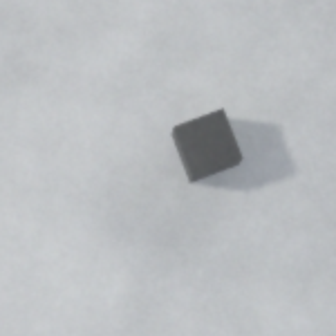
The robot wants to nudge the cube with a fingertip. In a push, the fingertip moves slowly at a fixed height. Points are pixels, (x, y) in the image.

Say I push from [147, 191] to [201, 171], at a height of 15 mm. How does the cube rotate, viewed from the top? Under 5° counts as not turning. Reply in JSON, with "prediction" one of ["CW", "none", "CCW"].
{"prediction": "CCW"}

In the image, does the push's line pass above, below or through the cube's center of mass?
Below it

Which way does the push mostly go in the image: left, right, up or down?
right
